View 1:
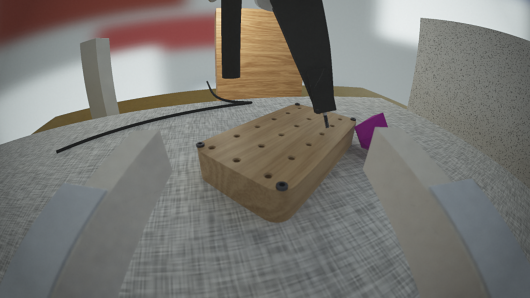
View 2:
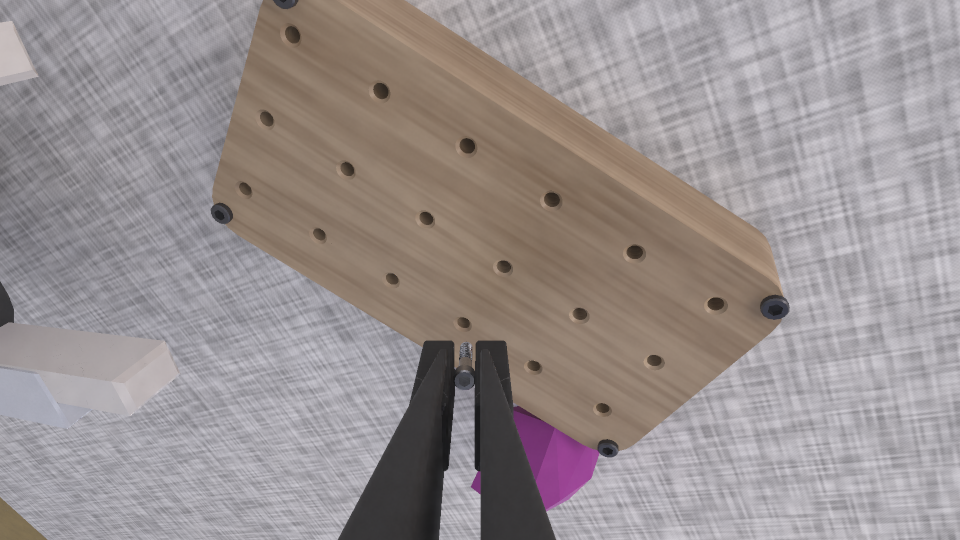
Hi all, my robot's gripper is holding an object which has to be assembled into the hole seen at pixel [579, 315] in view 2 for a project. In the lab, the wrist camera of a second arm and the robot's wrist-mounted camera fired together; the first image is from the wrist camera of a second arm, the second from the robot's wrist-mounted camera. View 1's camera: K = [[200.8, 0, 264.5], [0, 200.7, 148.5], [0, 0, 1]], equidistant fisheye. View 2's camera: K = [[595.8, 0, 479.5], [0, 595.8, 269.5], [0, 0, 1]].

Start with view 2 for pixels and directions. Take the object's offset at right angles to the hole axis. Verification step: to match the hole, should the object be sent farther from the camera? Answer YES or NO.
NO
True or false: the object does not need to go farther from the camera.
True
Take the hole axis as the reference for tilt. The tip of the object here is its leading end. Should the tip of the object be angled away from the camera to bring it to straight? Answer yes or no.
no
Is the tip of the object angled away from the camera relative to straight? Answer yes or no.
yes
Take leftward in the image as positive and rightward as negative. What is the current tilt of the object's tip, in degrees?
10°
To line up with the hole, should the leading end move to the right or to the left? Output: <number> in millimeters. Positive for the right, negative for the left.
29.4
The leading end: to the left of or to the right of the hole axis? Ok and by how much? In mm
29.4 mm left
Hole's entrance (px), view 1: (309, 119)
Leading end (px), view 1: (327, 127)
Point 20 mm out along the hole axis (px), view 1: (311, 100)
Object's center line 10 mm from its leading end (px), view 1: (325, 116)
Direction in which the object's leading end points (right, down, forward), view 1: [0.23, 0.96, 0.19]
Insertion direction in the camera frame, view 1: [-0.03, 0.87, 0.48]
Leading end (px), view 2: (466, 347)
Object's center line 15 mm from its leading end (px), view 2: (465, 367)
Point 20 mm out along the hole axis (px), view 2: (569, 359)
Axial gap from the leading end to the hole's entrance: 5.4 mm
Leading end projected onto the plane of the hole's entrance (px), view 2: (471, 336)
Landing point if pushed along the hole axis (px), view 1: (326, 133)
